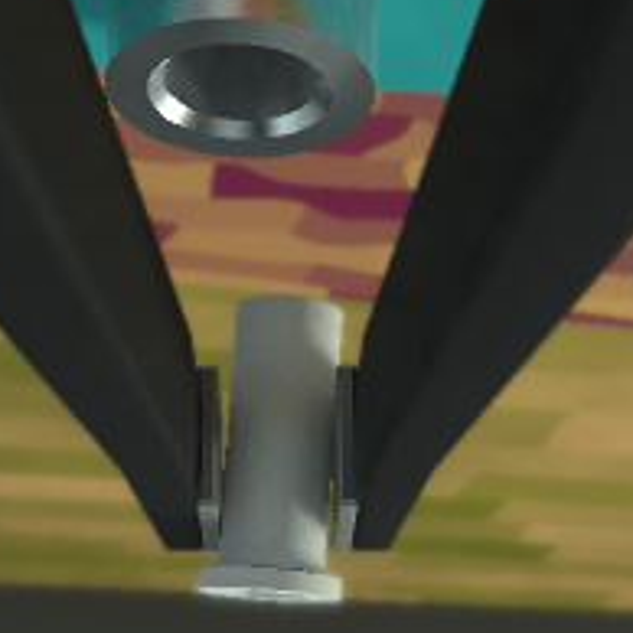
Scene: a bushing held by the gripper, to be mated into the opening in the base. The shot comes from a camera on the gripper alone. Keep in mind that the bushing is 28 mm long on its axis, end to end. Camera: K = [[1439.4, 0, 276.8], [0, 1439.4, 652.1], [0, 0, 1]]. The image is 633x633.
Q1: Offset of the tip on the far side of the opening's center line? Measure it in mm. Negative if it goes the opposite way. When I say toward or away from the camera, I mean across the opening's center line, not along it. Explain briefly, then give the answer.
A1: Tip at (289, 310), opening at (240, 94)
Gap along the axis ≈ 11.8 mm
Pushed straight in, it lands at (293, 198)
Its miss has a component of 101.3 px away from the camera
Scale that way ≈ 5.07 px/mm
Offset = 101.3 / 5.07 = 20.0 mm
Answer: 20.0
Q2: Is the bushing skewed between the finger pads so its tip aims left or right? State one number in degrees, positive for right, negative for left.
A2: 4
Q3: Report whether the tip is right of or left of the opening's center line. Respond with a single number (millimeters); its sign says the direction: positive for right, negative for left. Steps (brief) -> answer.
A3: Tip at (289, 310), opening at (240, 94)
Gap along the axis ≈ 11.8 mm
Pushed straight in, it lands at (293, 198)
Its miss has a component of 56.2 px right
Scale that way ≈ 10.67 px/mm
Offset = 56.2 / 10.67 = 5.3 mm
Answer: 5.3
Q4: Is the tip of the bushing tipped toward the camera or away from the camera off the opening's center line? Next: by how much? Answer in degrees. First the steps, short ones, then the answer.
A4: If it were straight, the bushing would be seen about 69° from end-on
It's seen about 74° from end-on
Its tail end leans 74 - 69 = 5° away from the camera, so its tip points toward the camera
Answer: toward, 5 deg
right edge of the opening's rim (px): (318, 97)
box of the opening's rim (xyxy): [161, 51, 318, 132]
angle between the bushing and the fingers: 99 deg
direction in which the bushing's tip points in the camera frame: [0.07, -1.00, 0.04]
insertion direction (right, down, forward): [0.03, -0.99, 0.13]
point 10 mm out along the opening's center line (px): (235, 203)
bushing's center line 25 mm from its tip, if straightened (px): (281, 557)
